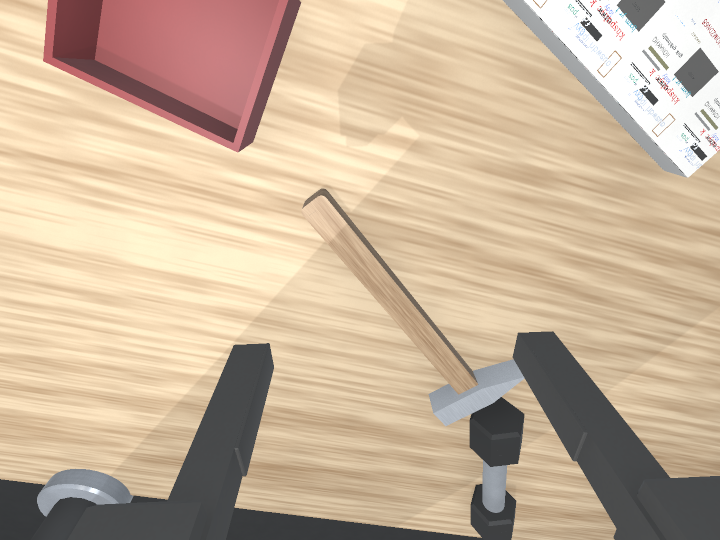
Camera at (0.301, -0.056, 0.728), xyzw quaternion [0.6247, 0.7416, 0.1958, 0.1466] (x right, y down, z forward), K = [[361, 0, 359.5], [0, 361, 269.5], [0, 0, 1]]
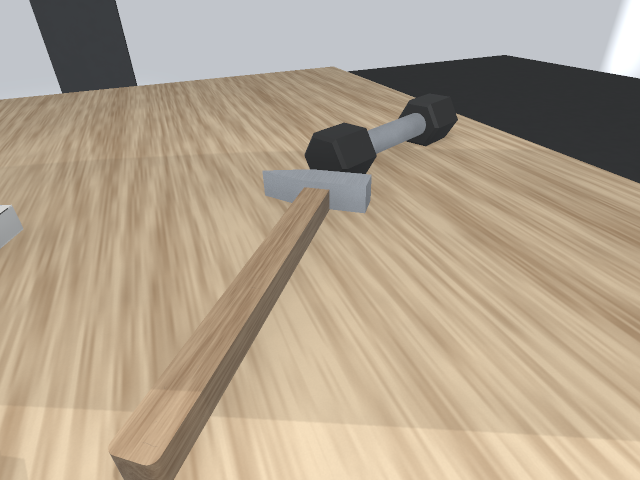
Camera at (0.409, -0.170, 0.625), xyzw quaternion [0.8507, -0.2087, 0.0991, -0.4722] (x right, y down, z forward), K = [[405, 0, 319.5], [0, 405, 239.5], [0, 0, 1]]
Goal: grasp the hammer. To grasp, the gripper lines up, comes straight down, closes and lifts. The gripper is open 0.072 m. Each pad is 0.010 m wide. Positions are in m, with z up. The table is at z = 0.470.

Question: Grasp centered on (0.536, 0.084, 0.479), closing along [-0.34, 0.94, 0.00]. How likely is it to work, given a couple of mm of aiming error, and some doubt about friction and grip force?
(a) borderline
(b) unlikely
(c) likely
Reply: b
